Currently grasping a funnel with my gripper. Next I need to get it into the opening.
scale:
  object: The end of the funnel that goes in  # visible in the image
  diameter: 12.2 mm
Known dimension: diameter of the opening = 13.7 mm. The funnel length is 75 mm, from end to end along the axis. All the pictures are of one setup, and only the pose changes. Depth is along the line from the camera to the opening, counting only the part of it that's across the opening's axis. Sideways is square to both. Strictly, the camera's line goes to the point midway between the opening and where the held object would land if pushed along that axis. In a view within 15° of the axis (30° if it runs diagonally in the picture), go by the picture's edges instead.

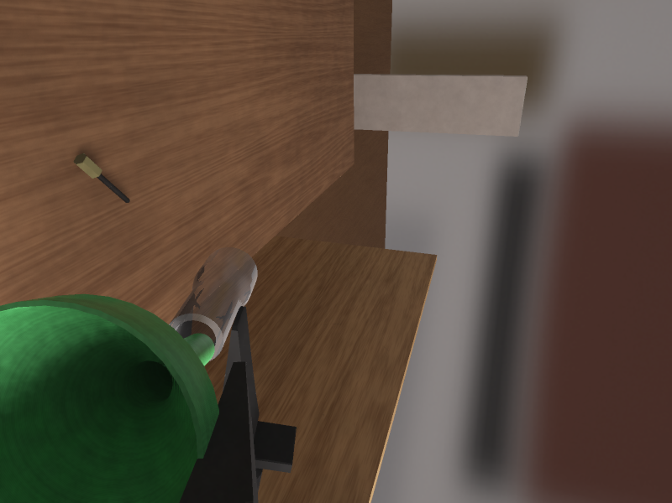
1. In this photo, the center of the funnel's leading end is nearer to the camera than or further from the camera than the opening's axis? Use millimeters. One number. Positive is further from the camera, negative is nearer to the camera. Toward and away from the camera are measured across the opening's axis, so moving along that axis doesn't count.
-1.8
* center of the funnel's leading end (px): (198, 348)
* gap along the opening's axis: 6.5 mm

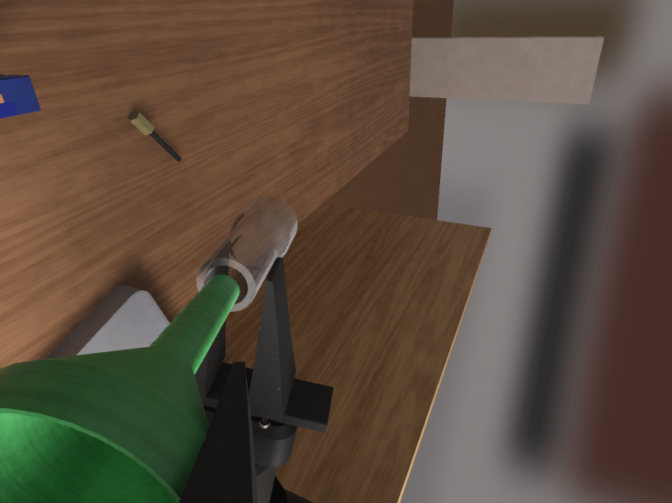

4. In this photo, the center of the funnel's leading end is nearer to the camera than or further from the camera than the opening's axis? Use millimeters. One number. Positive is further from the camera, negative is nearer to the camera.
-0.3
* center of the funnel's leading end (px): (223, 288)
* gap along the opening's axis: 2.5 mm
